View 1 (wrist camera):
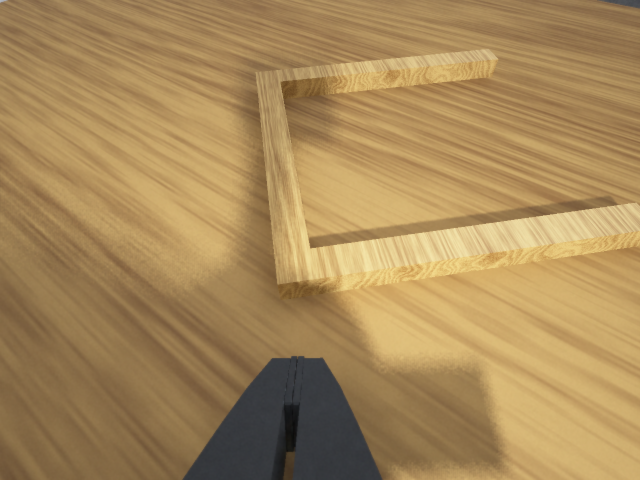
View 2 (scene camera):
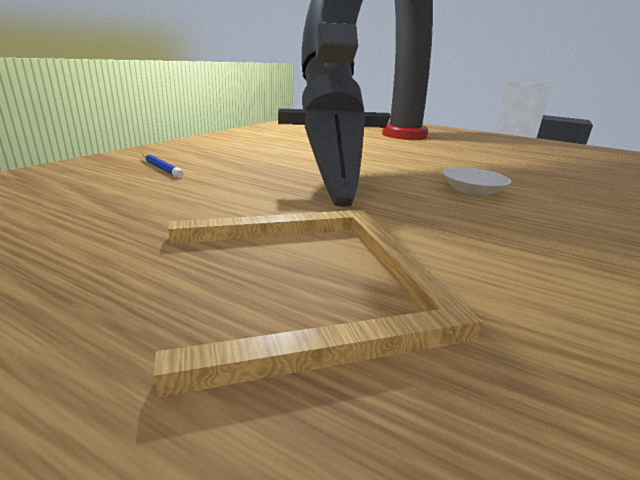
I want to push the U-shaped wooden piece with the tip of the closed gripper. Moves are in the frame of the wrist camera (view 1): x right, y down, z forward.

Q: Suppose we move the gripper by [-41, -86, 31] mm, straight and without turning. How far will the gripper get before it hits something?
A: All the way
